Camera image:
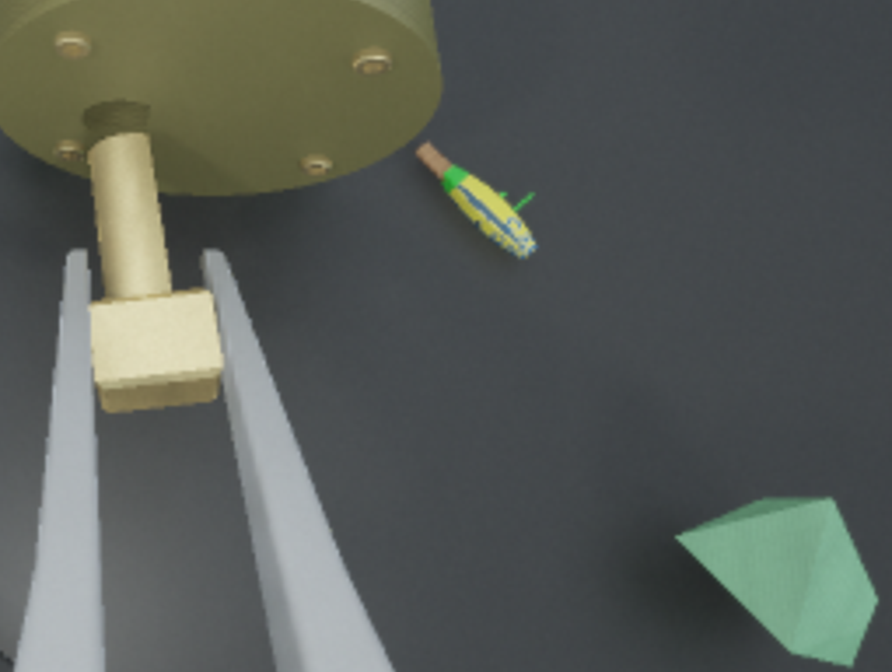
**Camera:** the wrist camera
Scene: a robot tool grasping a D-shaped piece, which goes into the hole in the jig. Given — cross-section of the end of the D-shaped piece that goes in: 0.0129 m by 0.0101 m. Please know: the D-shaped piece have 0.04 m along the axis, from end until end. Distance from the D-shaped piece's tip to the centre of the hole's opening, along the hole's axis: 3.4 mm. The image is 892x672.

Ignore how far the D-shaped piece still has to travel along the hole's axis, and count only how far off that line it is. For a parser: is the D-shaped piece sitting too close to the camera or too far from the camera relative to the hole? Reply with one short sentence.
It is too far from the camera.
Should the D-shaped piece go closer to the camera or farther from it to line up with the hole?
Closer
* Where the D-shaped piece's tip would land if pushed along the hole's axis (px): (127, 133)
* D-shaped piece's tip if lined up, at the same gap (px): (121, 138)
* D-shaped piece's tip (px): (126, 151)
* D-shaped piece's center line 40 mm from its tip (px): (160, 394)
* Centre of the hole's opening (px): (122, 120)
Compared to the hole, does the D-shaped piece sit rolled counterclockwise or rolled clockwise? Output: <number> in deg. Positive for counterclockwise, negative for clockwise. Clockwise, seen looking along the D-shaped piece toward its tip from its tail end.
5
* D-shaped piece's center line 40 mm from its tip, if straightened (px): (118, 396)
